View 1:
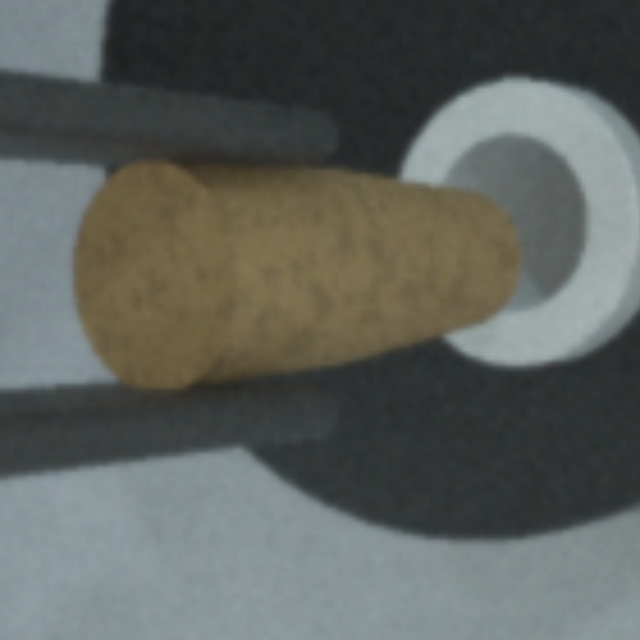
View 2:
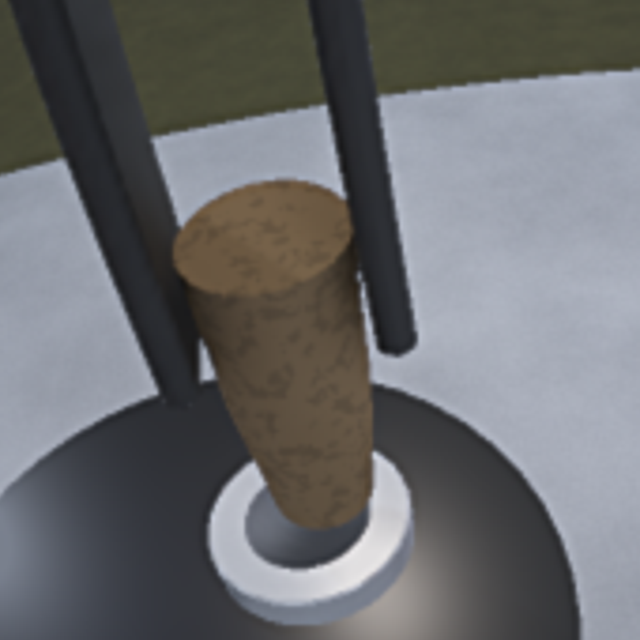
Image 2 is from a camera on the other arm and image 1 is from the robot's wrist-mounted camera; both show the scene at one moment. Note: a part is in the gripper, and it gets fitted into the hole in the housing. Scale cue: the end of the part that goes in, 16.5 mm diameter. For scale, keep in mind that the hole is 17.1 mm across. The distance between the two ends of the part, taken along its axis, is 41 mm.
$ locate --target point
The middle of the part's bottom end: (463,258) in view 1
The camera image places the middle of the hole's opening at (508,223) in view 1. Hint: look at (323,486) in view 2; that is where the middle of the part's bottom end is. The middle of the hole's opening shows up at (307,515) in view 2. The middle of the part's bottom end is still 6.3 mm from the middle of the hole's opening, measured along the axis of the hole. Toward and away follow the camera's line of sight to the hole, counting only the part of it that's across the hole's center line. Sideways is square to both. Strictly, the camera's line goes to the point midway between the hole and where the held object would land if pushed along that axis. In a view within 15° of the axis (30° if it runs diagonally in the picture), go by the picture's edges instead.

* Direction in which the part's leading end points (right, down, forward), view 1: [0.64, -0.04, 0.77]
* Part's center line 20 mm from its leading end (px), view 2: (296,378)
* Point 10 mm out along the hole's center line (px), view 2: (291,466)
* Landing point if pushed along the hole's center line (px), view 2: (332,517)
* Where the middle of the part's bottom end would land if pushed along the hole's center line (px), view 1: (498,257)
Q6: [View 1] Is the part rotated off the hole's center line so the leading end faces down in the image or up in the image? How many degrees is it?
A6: 1° up
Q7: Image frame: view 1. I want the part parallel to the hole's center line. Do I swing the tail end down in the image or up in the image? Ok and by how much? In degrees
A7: 1° up
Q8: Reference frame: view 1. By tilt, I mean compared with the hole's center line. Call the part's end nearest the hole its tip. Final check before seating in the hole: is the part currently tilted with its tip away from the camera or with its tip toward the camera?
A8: It is tilted with its tip 3° toward the camera.
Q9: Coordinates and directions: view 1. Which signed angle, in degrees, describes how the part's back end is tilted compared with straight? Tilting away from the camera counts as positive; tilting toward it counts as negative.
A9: +3°
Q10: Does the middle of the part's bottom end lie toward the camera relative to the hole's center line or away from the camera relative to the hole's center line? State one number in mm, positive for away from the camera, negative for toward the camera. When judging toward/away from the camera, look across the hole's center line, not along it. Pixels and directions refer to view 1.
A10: +1
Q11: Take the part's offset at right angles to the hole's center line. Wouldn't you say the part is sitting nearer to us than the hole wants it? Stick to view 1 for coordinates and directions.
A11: No
